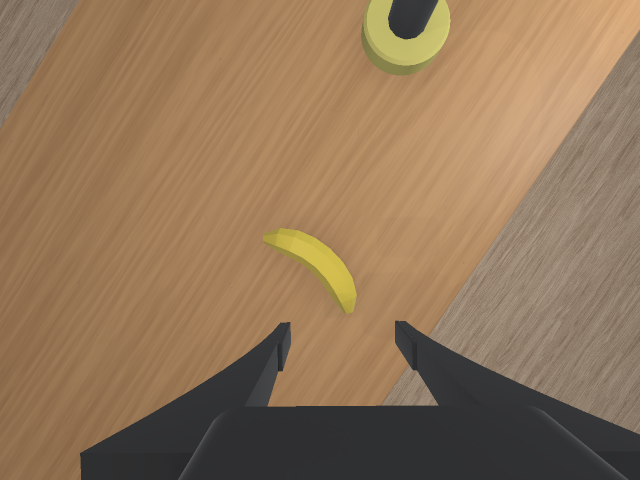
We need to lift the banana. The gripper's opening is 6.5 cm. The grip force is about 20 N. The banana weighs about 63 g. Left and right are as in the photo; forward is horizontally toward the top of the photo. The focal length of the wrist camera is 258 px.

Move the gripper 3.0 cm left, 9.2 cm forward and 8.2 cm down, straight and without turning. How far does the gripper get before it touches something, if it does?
All the way
